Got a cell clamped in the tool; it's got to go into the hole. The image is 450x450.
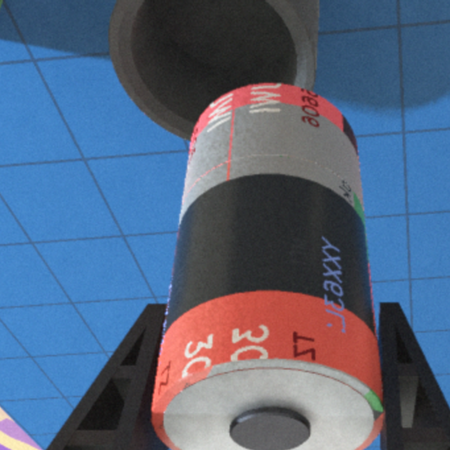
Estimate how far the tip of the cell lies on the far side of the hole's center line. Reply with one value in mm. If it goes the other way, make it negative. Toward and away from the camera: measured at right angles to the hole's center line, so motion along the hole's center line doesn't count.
4.9
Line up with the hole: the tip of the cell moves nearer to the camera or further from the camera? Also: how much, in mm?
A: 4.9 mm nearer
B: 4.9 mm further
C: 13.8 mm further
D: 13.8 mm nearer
A
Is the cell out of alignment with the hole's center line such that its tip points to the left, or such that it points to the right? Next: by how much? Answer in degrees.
left, 3.1°
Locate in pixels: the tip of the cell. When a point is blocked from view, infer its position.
(275, 156)
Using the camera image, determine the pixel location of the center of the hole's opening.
(214, 64)
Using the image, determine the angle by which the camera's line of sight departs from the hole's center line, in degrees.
31.9°
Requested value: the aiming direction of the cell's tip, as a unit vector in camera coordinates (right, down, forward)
[-0.06, -0.79, 0.61]
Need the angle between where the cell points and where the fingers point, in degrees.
3.1°
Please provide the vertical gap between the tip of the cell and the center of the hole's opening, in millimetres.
19.0 mm
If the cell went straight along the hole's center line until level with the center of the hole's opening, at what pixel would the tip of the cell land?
(281, 101)
